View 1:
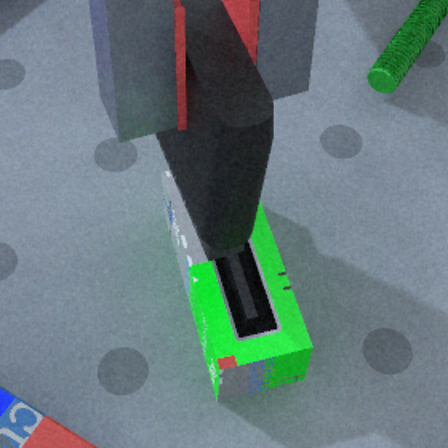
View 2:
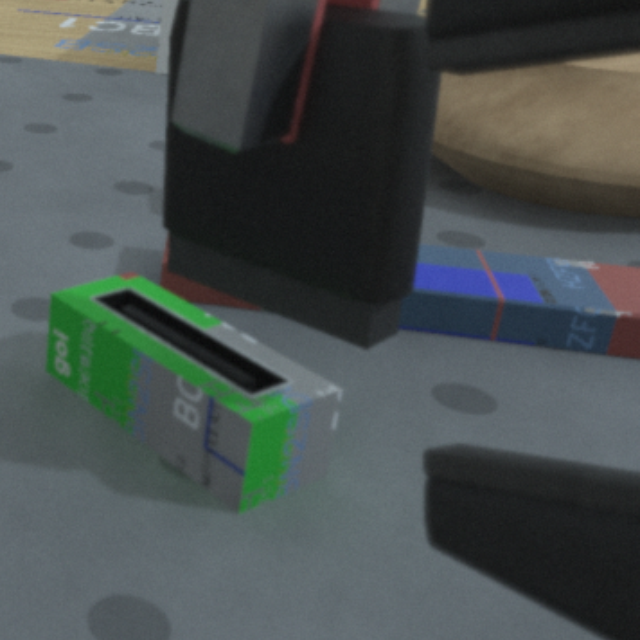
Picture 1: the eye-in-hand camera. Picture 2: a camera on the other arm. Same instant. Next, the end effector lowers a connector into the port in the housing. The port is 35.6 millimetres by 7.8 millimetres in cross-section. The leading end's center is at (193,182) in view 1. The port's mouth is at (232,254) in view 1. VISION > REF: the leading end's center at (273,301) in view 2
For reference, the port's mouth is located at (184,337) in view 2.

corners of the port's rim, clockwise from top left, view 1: (191,186), (227,179), (278,328), (238,338)
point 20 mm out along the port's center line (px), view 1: (237,198)
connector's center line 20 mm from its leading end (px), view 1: (200,122)
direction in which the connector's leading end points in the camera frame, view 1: [-0.08, 0.59, 0.80]
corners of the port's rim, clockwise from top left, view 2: (93,298), (128,288), (289,381), (251,395)
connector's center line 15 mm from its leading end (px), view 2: (281,205)
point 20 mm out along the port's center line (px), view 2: (198,218)
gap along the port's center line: 10.2 mm
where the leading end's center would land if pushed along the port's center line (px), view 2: (264,362)
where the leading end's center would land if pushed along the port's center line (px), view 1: (193,210)

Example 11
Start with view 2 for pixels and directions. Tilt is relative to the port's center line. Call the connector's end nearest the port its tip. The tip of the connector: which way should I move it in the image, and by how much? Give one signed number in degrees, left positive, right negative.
3°

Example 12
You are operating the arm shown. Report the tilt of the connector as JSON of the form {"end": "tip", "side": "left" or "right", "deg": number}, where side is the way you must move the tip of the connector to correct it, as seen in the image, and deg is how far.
{"end": "tip", "side": "left", "deg": 3}

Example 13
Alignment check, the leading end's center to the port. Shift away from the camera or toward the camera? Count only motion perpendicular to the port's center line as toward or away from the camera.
away

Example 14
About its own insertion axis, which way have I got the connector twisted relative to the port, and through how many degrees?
Counterclockwise, through 6 degrees.

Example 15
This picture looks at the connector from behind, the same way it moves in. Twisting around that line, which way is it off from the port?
Counterclockwise.

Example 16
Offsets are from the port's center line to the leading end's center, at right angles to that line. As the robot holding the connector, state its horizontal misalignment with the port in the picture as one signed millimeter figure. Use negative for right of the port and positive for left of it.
-12.2 mm

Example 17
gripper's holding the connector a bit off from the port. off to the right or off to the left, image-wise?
to the right
